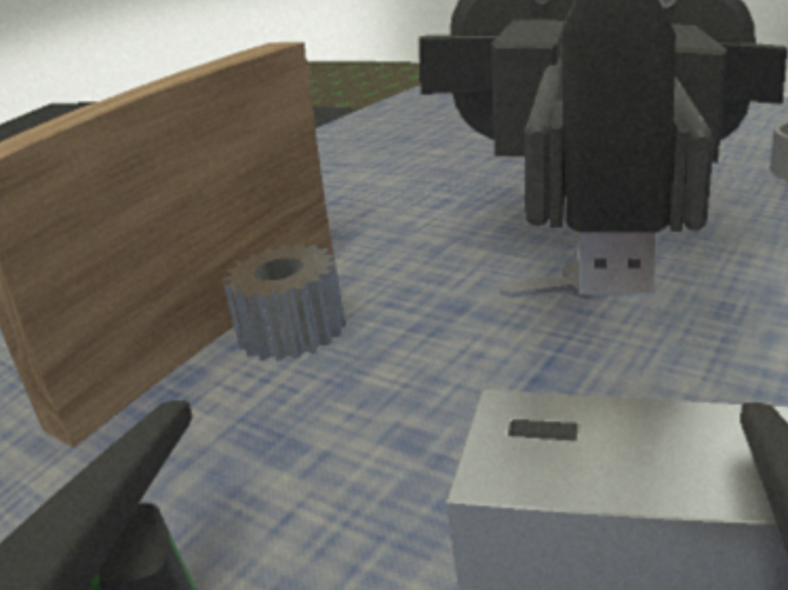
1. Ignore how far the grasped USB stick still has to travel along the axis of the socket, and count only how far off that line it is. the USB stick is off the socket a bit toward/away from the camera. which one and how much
away, 1.0 mm
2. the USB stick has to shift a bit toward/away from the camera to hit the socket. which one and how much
toward, 1.0 mm
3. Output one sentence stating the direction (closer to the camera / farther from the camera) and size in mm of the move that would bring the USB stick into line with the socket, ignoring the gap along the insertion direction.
Move it 1.0 mm closer to the camera.
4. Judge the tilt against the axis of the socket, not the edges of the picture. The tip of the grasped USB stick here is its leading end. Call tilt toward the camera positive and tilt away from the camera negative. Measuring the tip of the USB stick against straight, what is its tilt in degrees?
-4°
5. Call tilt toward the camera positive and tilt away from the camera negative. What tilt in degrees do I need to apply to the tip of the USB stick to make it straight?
+4°
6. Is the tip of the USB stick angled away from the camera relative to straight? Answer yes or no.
yes
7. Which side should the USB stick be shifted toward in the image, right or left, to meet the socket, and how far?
Left, 12.3 mm
